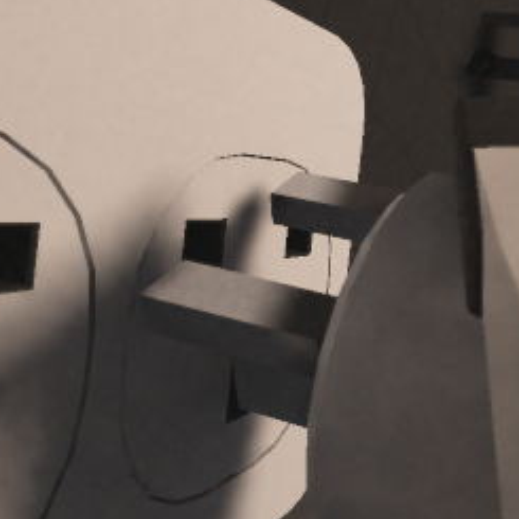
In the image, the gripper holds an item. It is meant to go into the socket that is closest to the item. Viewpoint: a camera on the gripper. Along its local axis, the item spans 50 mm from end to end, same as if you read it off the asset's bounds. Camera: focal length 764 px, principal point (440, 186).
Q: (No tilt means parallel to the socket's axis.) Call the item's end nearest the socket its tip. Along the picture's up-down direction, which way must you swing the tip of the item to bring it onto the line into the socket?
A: Downward
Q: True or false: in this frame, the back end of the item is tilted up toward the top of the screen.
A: False
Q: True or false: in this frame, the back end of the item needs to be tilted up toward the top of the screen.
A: True
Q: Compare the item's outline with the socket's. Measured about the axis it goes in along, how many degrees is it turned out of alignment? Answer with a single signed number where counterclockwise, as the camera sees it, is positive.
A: +26 degrees
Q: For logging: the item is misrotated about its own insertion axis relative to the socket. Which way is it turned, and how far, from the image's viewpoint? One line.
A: counterclockwise 26 degrees
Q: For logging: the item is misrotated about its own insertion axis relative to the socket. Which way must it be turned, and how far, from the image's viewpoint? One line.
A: clockwise 26 degrees
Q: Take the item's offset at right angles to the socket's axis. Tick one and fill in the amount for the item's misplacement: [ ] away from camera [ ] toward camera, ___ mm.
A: Toward camera, 7 mm
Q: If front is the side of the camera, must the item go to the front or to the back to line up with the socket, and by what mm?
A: To the back, 7 mm.
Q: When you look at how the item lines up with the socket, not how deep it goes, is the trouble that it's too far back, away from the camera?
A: No
